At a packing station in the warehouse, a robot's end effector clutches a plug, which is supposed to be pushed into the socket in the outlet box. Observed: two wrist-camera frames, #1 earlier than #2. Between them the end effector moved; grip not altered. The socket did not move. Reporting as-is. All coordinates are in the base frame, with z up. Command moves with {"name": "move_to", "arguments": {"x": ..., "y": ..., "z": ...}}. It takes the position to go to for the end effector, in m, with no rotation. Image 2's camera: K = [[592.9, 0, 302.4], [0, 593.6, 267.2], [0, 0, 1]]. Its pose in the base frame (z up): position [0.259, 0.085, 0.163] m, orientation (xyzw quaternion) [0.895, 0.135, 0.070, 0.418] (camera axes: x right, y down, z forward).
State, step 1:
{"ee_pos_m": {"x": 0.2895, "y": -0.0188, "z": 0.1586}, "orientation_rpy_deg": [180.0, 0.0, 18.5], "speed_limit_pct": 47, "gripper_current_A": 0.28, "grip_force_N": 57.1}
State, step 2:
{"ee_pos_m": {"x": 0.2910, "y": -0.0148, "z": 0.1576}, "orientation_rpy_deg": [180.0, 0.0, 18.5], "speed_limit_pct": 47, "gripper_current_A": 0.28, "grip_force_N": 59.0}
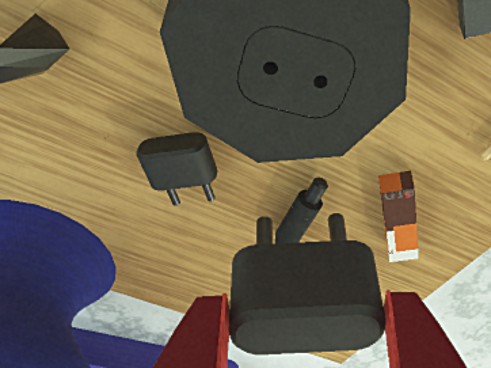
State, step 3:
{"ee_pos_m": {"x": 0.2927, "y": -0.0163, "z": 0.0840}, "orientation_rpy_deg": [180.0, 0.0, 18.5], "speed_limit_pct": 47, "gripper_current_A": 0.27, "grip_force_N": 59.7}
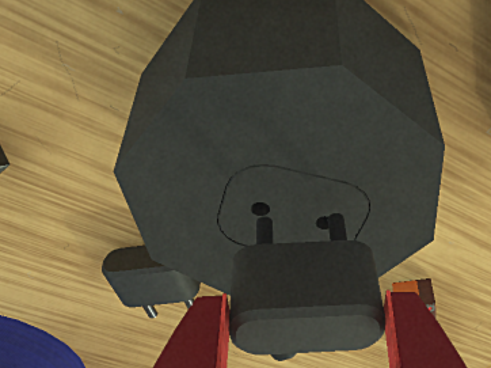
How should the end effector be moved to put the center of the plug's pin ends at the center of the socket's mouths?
{"name": "move_to", "arguments": {"x": 0.2925, "y": -0.0222, "z": 0.0771}}
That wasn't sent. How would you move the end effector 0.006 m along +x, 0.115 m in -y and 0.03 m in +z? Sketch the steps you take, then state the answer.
Now at {"x": 0.2927, "y": -0.0163, "z": 0.0840}
Move by {"x": 0.0060, "y": -0.1150, "z": 0.0300}
x: 0.2927 + 0.0060 = 0.2987
y: -0.0163 - 0.1150 = -0.1313
z: 0.0840 + 0.0300 = 0.1140
Final answer: {"name": "move_to", "arguments": {"x": 0.2987, "y": -0.1313, "z": 0.1140}}
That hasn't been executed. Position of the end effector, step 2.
{"x": 0.2910, "y": -0.0148, "z": 0.1576}
